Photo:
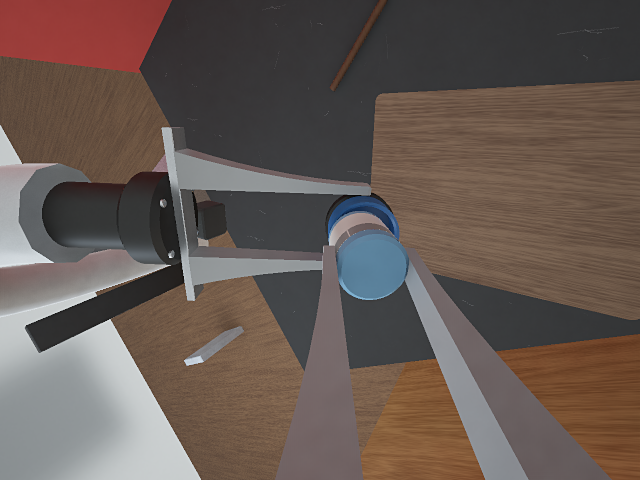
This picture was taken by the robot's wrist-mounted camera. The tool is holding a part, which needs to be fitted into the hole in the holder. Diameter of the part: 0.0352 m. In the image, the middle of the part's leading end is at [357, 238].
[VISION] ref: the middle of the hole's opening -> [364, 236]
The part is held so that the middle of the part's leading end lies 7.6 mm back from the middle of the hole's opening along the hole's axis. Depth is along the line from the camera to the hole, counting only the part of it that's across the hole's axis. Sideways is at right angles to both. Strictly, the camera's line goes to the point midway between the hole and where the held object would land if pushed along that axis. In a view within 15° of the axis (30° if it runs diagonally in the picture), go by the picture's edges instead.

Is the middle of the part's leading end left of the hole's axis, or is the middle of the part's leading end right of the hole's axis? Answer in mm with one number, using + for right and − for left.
-4.3

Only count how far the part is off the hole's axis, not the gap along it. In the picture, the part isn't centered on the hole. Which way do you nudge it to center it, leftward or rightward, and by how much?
Rightward, 4.3 mm

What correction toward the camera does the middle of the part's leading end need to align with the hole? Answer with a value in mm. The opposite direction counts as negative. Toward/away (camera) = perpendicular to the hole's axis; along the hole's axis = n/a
-4.0

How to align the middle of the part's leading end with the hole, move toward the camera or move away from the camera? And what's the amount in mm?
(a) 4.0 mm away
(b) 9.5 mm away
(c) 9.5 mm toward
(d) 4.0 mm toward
a

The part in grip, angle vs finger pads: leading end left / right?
Left
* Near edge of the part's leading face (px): [348, 215]
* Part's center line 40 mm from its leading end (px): [372, 267]
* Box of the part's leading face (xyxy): [331, 213, 382, 261]
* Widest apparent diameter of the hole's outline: 62 px
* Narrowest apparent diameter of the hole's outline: 56 px
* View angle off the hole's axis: 23°
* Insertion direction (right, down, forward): [-0.02, -0.37, 0.93]
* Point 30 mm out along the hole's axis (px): [373, 256]
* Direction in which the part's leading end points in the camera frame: [-0.07, -0.36, 0.93]
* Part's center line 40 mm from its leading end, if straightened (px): [368, 268]
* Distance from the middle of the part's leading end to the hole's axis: 5.9 mm
